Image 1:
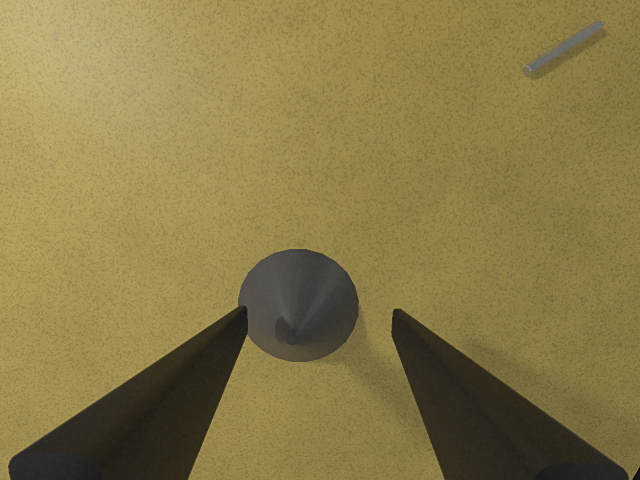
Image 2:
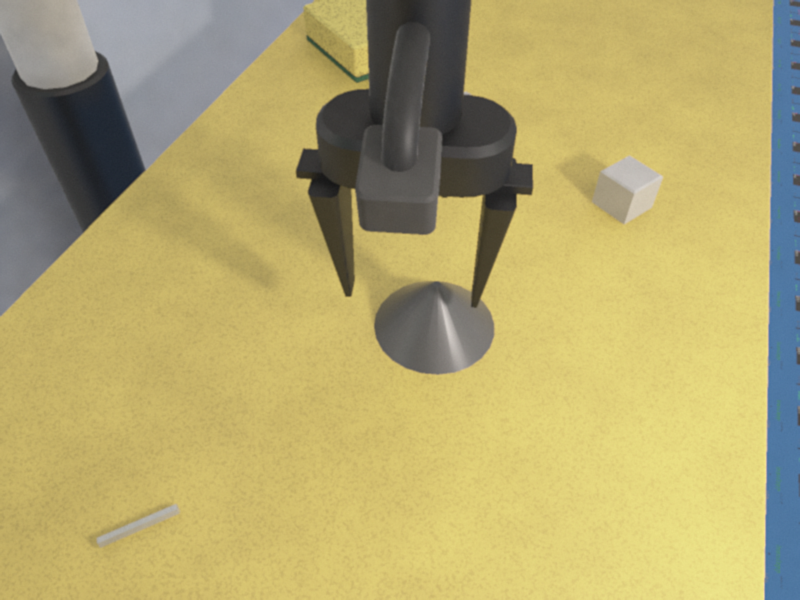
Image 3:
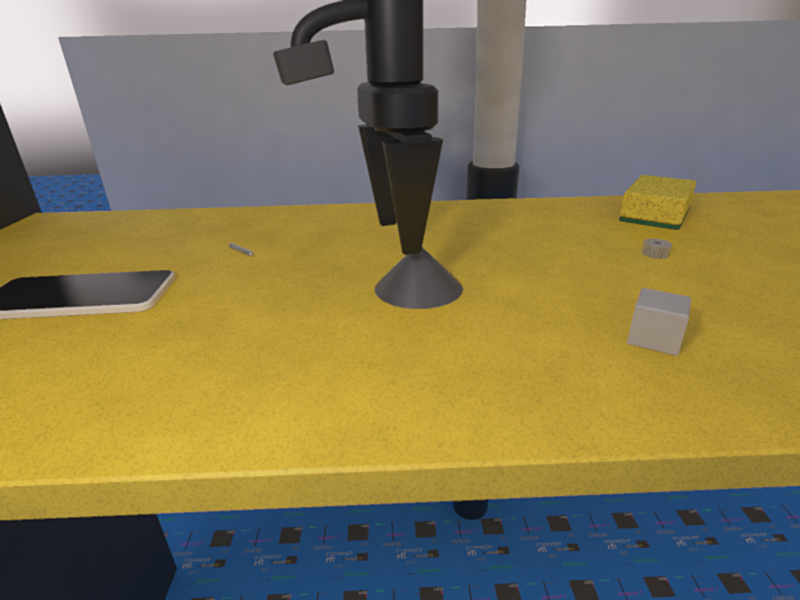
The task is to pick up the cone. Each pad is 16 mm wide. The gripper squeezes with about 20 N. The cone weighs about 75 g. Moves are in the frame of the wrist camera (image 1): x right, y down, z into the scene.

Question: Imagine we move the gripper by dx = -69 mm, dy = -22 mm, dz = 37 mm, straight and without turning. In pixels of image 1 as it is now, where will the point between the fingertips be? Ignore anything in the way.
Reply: (214, 270)

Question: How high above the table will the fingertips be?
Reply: 6 mm

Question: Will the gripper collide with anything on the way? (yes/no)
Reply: yes
